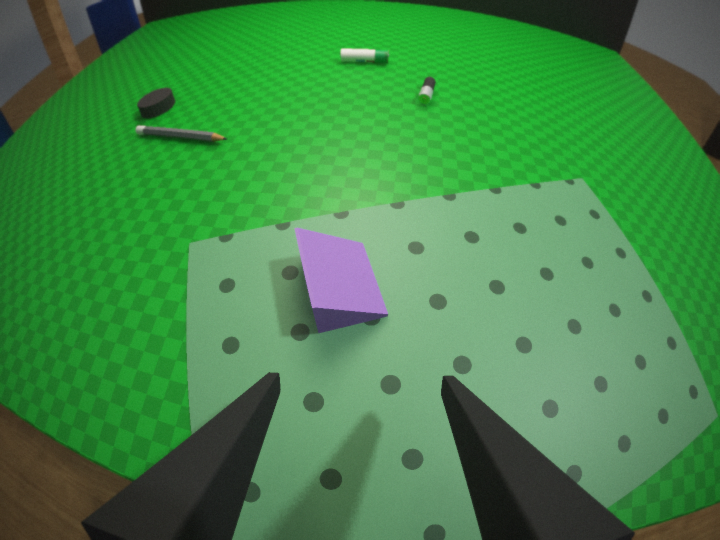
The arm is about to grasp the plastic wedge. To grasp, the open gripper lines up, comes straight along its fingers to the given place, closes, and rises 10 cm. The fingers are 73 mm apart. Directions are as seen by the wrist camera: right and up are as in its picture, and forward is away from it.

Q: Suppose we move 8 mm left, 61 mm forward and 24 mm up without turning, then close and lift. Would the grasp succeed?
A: No

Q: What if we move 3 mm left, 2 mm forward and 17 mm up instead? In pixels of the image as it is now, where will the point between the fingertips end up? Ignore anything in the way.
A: (354, 346)

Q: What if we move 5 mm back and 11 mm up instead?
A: (360, 364)
